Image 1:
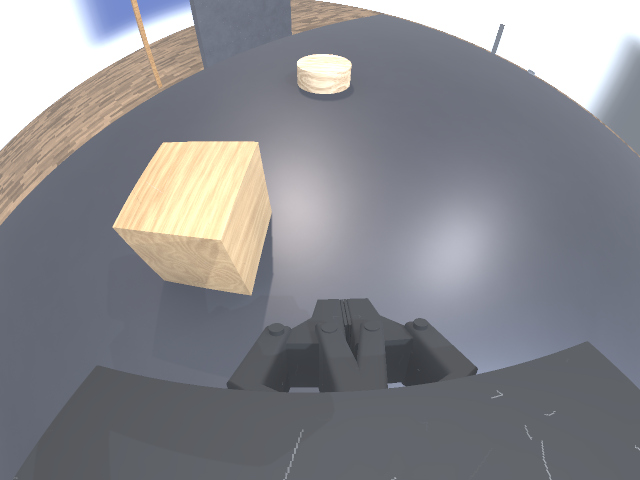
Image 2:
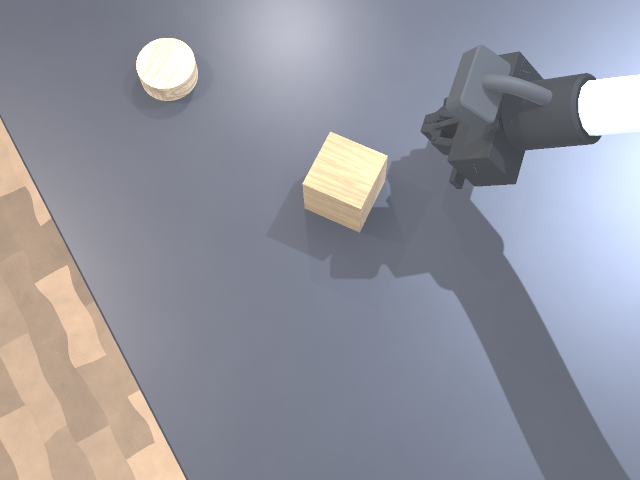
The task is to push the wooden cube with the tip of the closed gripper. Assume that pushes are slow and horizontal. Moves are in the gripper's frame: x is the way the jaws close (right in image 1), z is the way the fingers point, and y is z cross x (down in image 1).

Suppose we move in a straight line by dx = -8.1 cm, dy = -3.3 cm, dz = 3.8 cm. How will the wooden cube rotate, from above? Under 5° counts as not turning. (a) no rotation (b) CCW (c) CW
c

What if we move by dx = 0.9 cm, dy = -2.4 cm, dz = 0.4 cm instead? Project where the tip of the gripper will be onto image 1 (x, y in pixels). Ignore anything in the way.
(369, 256)

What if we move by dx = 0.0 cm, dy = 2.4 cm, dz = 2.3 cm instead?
(336, 334)
